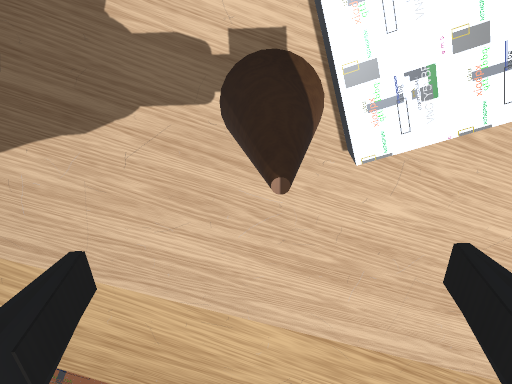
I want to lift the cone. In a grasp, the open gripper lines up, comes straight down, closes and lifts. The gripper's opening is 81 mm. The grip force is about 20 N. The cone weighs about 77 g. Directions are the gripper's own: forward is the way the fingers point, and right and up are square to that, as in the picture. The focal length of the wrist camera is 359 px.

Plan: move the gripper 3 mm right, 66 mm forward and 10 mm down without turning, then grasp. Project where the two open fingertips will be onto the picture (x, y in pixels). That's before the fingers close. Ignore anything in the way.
(171, 180) and (373, 174)

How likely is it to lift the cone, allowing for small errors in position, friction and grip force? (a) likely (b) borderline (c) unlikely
b
